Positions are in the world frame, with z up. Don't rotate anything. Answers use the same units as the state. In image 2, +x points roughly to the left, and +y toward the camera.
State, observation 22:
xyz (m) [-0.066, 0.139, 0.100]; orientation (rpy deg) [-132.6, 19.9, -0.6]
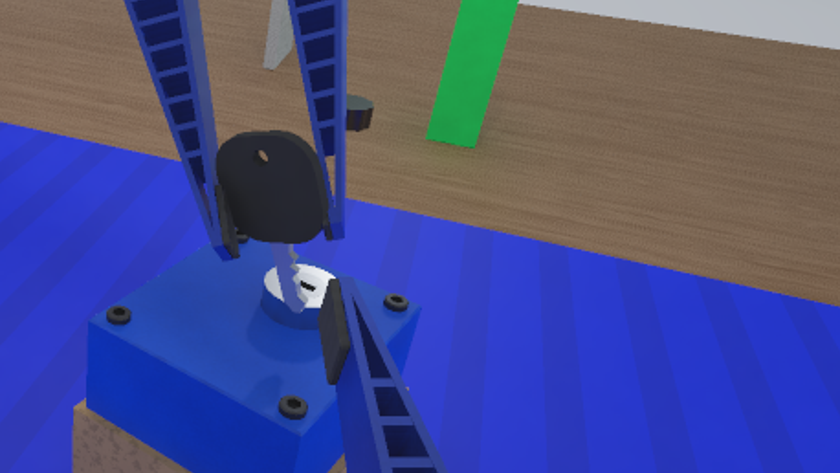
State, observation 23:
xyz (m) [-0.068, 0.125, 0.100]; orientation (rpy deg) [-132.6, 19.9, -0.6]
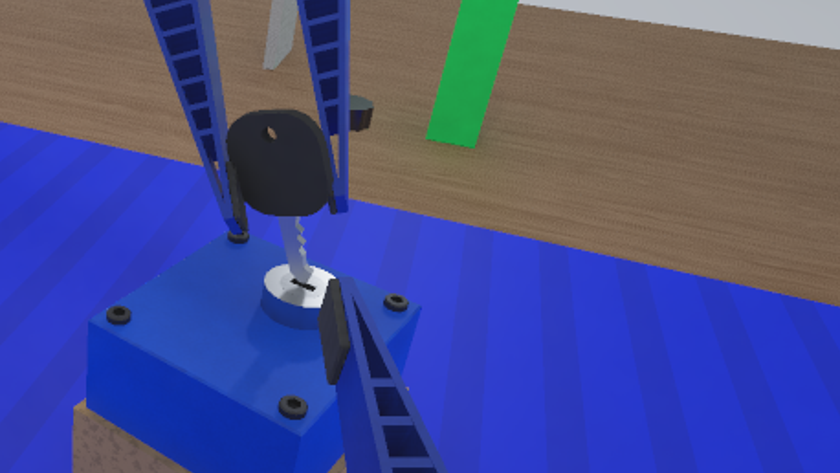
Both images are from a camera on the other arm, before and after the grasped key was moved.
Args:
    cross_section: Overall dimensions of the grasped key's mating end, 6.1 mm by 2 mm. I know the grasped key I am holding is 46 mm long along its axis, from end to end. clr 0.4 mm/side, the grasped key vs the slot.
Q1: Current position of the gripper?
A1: [-0.068, 0.125, 0.100]

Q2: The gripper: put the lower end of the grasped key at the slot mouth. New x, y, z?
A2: [-0.068, 0.125, 0.099]

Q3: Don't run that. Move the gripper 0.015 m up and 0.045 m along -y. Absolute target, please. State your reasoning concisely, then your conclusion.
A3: Now at [-0.068, 0.125, 0.100]
Move by [0.000, -0.045, 0.015]
x: -0.068 + 0.000 = -0.068
y: 0.125 - 0.045 = 0.080
z: 0.100 + 0.015 = 0.115
Answer: [-0.068, 0.080, 0.115]

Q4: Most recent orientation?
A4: [-132.6, 19.9, -0.6]
